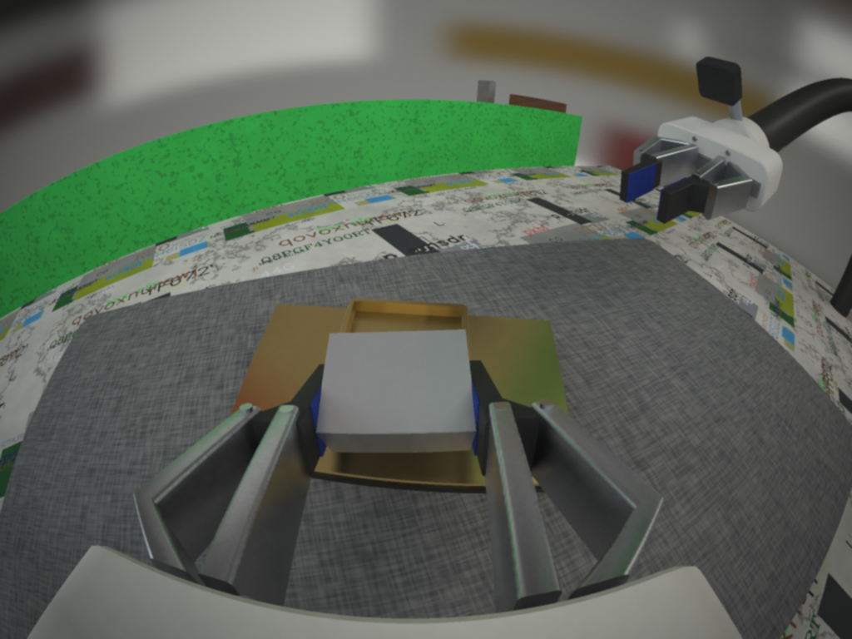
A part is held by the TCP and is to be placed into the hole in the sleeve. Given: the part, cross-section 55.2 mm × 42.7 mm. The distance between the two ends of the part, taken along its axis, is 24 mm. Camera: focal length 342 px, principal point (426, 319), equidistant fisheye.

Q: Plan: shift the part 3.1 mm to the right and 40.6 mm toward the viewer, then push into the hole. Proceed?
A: Not yet. That move goes the wrong way. Tilt the part's rear end 2° to the right and 4° away from the viewer, pivoting on its leading end. Roll it 5° clockwise, as seen from its rear end. Move the part 3.1 mm to the right and 40.6 mm away from the viewer. Then guide it straight in.
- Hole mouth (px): (403, 337)
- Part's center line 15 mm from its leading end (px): (397, 388)
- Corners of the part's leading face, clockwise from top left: (341, 362), (461, 359), (469, 450), (332, 451)
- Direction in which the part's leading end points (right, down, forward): [0.01, 0.62, 0.78]
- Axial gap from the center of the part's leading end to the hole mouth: 4.8 mm
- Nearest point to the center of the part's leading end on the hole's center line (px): (403, 331)
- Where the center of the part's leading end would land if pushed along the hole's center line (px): (400, 409)
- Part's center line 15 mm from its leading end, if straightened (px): (398, 386)
